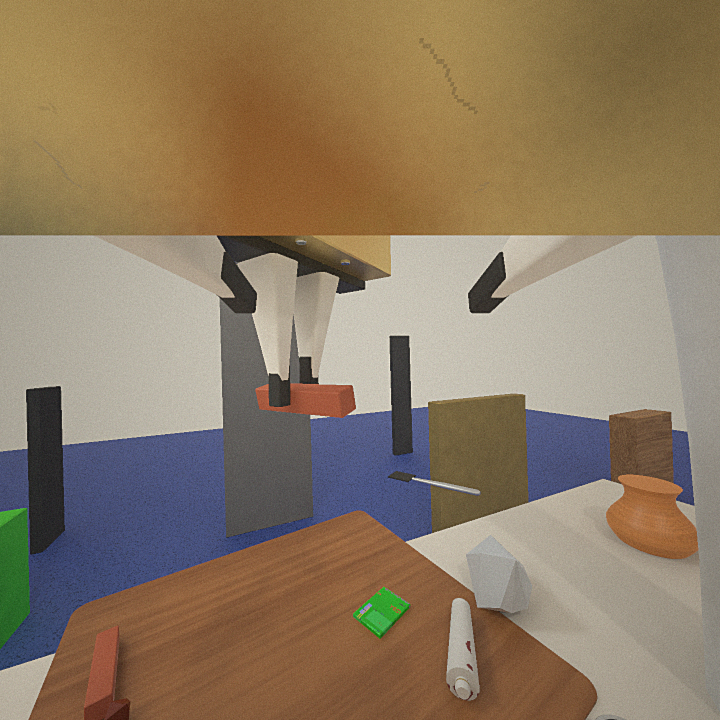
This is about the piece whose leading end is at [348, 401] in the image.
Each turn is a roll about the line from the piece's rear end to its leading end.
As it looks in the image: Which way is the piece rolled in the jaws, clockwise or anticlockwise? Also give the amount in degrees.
anticlockwise, 12°

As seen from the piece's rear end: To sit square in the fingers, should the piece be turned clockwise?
no
